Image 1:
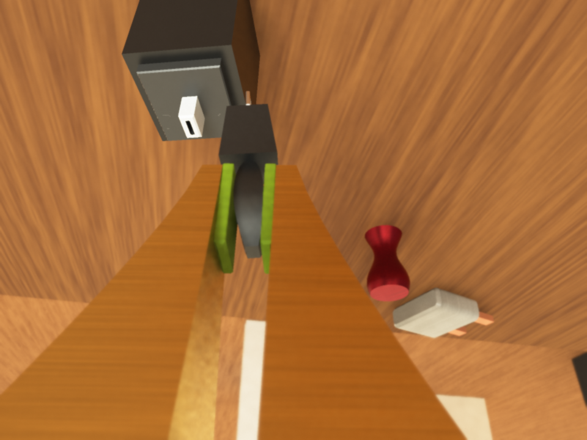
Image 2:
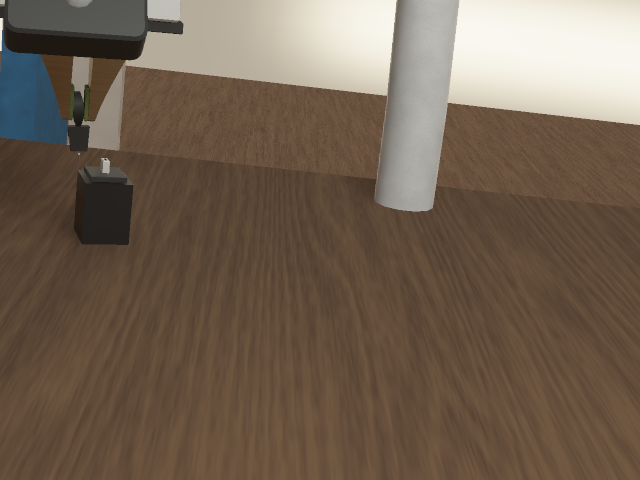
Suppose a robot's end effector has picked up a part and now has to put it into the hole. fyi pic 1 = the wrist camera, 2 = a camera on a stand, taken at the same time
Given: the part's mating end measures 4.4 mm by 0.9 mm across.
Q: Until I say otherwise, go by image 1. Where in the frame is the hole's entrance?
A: x=190, y=127

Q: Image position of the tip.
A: x=248, y=97

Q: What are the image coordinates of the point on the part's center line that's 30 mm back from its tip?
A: x=251, y=218

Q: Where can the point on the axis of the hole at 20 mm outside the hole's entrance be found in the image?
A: x=177, y=194

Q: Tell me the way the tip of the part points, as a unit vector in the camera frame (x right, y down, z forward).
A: [-0.06, -0.89, 0.44]

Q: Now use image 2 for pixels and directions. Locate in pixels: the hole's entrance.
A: x=105, y=159

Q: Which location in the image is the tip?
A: x=78, y=161

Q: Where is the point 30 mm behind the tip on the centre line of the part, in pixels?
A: x=77, y=104

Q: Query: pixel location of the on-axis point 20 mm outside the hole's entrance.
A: x=108, y=123

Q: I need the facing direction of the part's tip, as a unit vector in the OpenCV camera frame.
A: [-0.01, 0.98, 0.18]

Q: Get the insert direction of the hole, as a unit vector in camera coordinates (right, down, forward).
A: [-0.12, 0.95, 0.28]

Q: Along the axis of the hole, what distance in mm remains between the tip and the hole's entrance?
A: 0.4 mm

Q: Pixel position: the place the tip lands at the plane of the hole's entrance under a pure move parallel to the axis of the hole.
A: x=78, y=162

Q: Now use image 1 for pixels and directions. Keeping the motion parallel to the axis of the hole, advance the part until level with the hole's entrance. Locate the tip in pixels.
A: x=248, y=96

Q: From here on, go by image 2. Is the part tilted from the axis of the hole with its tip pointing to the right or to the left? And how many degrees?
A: right, 5 degrees

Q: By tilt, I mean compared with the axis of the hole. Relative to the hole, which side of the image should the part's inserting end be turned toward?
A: Left

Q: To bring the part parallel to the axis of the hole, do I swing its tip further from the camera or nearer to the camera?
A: further

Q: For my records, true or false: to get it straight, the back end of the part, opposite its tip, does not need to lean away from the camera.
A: True

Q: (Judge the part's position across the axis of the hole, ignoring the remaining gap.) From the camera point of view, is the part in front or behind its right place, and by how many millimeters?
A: In front, 11.0 mm

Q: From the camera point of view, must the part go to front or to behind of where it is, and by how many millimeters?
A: To behind, 11.0 mm

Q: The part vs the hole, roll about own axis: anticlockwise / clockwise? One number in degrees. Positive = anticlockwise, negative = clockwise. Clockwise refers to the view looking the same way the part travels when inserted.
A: -5
